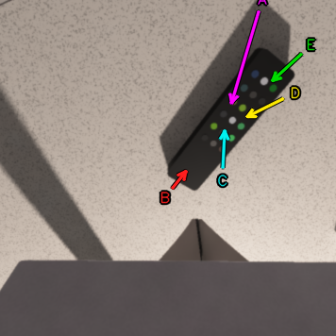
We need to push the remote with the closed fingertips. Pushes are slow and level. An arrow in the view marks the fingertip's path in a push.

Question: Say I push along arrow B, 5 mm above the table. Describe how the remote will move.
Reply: It slides along with almost no turn.

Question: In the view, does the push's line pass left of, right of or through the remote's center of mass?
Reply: Through it

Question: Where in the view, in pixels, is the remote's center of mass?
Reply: [223, 126]

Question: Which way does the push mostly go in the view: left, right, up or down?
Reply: up

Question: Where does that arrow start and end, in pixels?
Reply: From [172, 187] to [185, 171]
